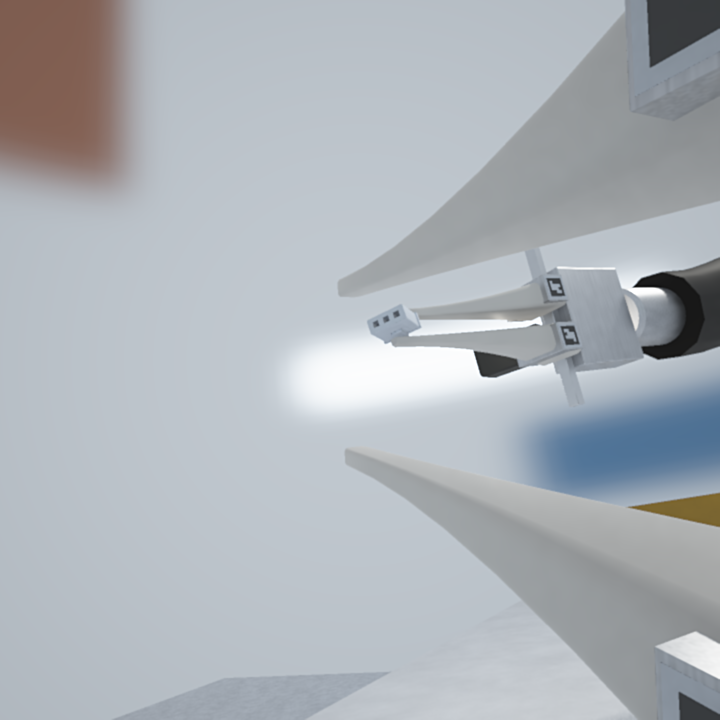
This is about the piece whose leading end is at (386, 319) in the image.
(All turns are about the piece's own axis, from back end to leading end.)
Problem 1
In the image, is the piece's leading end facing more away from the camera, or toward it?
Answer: toward
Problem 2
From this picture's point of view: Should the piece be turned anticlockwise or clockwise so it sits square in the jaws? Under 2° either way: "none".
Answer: clockwise
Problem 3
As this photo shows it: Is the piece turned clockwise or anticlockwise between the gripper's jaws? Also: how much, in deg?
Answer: 7.7° anticlockwise
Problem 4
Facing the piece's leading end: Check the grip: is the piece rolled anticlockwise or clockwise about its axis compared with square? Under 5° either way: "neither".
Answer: anticlockwise
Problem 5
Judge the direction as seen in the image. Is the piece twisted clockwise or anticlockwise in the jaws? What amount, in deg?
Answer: 7.7° anticlockwise
